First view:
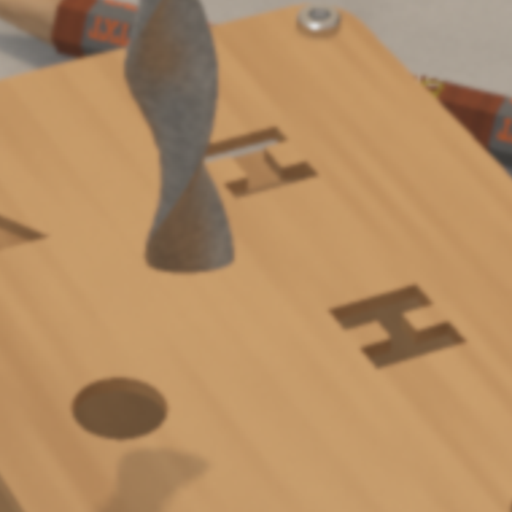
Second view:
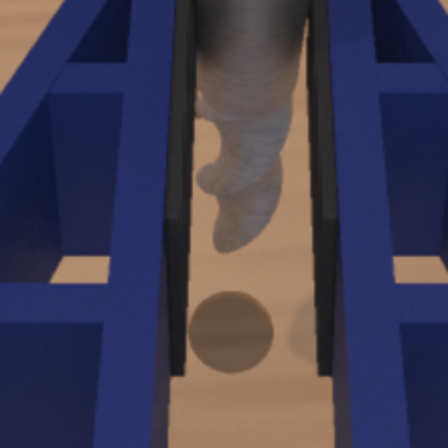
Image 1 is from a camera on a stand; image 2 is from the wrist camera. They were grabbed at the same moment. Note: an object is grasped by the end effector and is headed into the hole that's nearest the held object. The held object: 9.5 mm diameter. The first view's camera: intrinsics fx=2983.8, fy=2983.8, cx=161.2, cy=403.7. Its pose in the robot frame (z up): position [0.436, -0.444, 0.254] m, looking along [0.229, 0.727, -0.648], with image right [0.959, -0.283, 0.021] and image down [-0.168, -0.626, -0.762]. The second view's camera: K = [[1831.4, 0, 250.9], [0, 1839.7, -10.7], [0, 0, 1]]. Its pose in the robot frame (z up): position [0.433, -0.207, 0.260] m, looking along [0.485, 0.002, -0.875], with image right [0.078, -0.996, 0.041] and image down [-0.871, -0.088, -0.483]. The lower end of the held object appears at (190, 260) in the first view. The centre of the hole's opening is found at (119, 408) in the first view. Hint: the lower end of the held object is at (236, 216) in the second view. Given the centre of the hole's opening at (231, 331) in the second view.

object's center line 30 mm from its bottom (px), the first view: (166, 24)
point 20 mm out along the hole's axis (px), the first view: (122, 262)
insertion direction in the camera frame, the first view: [-0.02, 0.76, 0.65]
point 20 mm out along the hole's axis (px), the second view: (236, 274)
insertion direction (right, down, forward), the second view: [-0.04, 0.48, 0.87]
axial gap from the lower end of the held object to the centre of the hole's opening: 18.3 mm
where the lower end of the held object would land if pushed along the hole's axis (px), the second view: (231, 272)
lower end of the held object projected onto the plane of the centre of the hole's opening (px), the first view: (185, 393)

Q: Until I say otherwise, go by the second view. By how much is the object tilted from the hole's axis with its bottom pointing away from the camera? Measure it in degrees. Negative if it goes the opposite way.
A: 6

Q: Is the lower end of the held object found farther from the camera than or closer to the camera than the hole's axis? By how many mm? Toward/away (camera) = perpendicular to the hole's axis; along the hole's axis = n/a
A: farther, 7.6 mm

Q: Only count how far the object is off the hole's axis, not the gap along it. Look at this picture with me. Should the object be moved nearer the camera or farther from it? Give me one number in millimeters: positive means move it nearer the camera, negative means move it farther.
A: +7.6 mm

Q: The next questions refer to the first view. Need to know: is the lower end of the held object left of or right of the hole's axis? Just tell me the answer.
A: right

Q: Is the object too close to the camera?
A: No.

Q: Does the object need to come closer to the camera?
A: Yes.
